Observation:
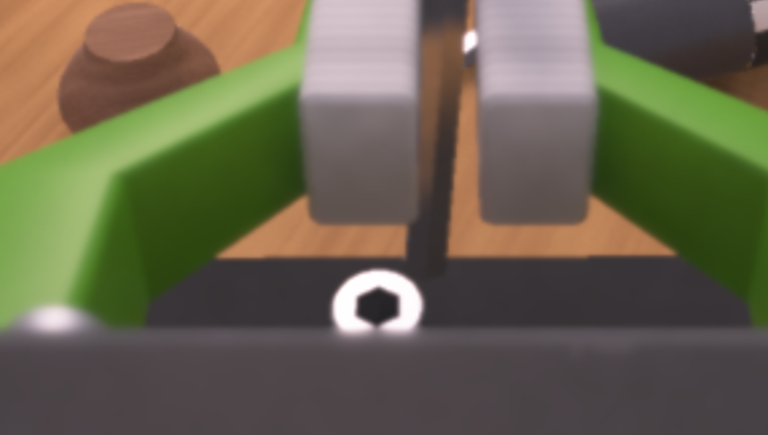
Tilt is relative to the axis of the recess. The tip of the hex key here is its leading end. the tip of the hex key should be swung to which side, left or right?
right

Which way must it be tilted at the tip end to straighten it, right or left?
right

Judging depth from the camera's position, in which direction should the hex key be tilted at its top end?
Toward the camera's position

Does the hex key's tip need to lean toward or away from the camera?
It needs to lean away from the camera.

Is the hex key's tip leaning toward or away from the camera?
It's leaning toward the camera.

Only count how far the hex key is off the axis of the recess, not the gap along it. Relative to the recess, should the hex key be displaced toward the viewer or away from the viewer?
Away from the viewer

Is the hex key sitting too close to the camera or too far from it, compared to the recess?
Too close

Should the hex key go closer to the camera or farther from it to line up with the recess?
Farther

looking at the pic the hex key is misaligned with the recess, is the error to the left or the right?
to the right
